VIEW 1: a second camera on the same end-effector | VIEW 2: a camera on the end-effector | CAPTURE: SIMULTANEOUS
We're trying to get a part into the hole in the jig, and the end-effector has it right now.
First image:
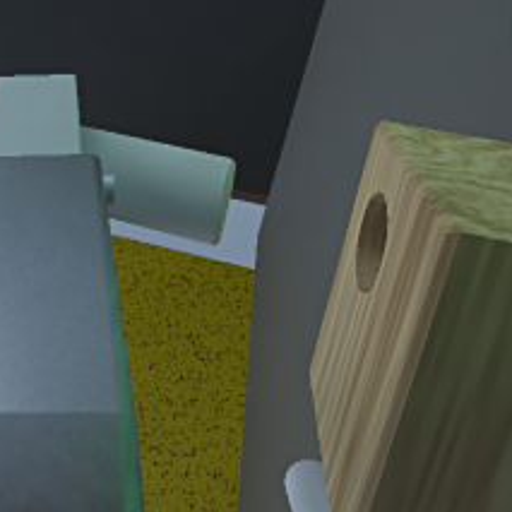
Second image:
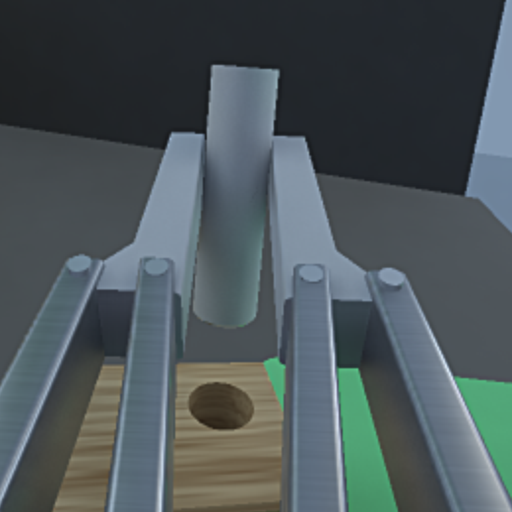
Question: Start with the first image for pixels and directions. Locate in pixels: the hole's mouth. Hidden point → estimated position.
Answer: (370, 241)
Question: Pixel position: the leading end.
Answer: (227, 203)
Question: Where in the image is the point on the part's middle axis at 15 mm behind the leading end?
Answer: (158, 186)
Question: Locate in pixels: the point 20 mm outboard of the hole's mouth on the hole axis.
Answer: (262, 217)
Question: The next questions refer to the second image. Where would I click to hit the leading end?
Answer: (224, 313)
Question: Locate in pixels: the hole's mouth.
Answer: (221, 405)
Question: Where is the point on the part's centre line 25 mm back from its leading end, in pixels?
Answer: (231, 233)
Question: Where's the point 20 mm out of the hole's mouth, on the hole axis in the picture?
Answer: (228, 345)
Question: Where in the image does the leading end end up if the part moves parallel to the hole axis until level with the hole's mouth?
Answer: (214, 391)
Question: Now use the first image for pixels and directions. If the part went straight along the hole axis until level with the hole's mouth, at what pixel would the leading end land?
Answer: (364, 233)
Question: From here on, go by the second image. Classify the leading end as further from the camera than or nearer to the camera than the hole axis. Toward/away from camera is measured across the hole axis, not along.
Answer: further
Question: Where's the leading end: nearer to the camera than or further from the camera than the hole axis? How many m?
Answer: 0.0052 m further
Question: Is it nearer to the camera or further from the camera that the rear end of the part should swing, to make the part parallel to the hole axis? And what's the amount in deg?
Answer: 5° nearer
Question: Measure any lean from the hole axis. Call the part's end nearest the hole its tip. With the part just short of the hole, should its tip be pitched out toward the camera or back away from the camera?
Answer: Back away from the camera
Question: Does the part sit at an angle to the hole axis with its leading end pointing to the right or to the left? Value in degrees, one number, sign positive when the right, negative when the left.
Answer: 2
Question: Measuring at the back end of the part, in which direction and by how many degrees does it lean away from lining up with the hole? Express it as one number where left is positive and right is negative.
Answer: +2°
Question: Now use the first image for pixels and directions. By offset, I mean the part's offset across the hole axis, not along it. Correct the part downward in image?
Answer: Yes
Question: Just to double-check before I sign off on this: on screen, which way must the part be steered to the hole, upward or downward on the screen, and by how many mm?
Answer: Downward, 1.3 mm
